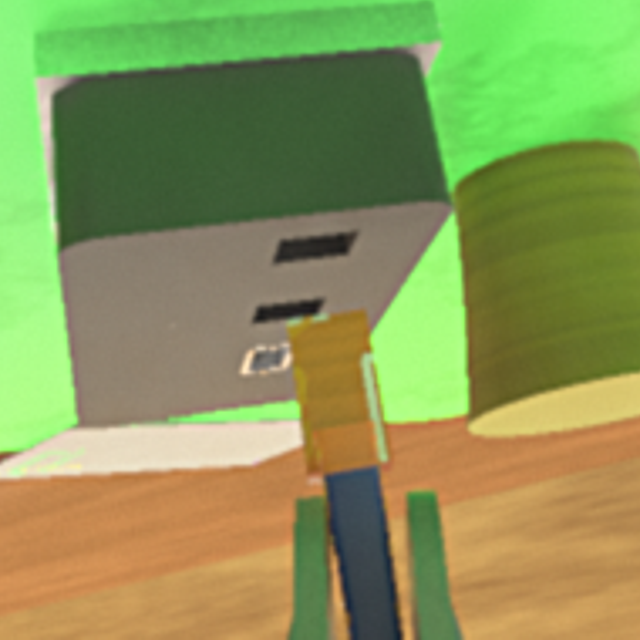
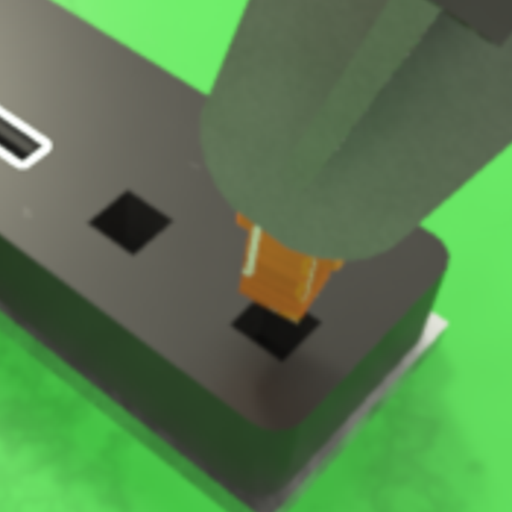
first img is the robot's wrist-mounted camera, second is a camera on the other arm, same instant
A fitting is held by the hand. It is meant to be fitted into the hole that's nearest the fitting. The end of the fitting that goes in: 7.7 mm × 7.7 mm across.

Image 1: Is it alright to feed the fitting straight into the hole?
Not yet. Turn the fitting 9 degrees clockwise, as seen from its rear end. Then push it straight in.
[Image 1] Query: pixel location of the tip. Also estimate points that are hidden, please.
[326, 324]
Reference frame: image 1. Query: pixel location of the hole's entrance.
[315, 247]
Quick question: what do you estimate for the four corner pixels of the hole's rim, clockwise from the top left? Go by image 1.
[279, 239], [360, 230], [348, 255], [271, 264]
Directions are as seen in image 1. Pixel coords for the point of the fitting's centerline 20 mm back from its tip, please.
[363, 558]
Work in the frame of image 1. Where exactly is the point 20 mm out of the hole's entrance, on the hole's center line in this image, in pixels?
[349, 466]
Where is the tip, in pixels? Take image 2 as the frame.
[283, 286]
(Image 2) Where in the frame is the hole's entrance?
[275, 323]
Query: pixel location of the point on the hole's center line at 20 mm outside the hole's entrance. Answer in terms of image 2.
[298, 217]
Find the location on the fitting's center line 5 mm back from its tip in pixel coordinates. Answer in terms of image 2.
[289, 260]
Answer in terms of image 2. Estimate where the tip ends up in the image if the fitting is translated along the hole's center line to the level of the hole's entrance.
[275, 323]
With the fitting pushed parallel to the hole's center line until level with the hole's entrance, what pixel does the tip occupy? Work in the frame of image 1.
[315, 248]
